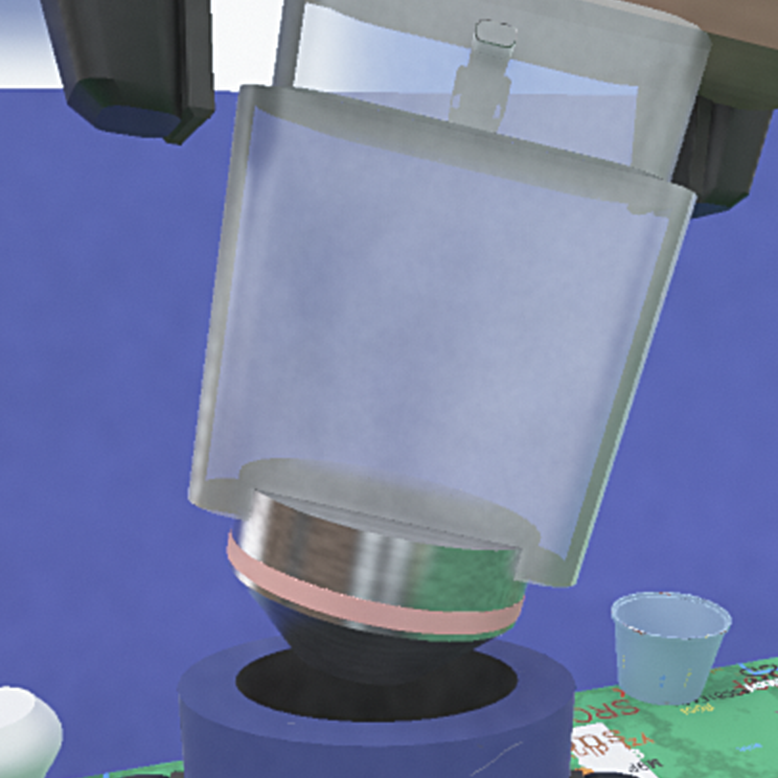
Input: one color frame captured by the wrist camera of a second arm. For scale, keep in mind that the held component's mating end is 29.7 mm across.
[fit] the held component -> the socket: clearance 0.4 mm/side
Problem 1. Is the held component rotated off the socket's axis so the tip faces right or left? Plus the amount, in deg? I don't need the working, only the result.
12° left
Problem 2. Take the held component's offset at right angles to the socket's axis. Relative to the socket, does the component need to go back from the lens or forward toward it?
Back from the lens, 2.5 mm.
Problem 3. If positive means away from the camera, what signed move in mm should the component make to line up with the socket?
+2.5 mm
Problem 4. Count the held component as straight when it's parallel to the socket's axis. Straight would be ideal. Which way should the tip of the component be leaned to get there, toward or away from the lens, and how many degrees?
Toward the lens, 6°
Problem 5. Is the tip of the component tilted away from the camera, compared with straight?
Yes
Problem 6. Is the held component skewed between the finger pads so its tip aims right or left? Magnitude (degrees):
7° left
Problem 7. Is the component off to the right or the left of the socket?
It's off to the left.
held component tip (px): [358, 655]
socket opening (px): [376, 674]
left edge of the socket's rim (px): [236, 675]
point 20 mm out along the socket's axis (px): [375, 486]
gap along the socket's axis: 2.9 mm
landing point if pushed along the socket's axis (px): [358, 681]
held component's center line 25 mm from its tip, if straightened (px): [355, 404]
